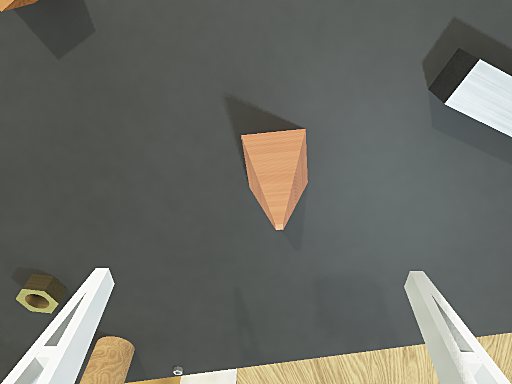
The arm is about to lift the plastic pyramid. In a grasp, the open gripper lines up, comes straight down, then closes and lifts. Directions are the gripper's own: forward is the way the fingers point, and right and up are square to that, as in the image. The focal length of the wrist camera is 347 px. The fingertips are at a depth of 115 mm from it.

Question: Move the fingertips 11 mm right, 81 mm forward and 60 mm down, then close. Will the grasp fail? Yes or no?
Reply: Yes
